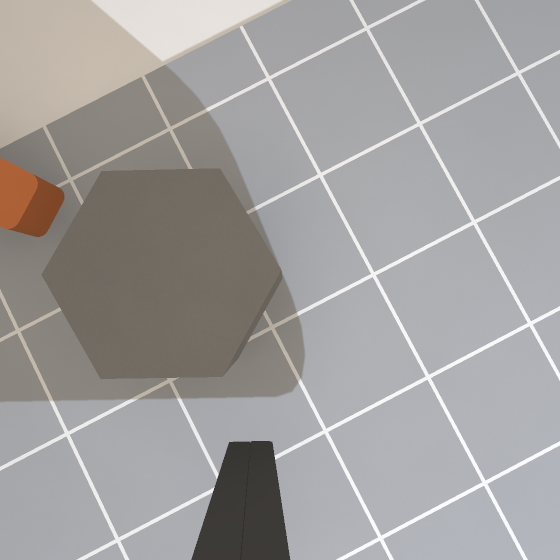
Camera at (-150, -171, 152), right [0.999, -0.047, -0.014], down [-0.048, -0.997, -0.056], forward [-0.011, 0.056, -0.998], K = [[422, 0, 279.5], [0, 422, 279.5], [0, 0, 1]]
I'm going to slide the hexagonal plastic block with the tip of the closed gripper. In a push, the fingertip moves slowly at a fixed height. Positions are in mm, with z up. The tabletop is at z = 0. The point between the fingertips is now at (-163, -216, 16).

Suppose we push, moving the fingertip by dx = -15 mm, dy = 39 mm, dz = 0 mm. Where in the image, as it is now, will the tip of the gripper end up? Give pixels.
(199, 324)

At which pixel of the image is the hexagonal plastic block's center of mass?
(178, 276)

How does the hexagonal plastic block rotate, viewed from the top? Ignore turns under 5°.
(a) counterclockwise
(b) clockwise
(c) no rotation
c
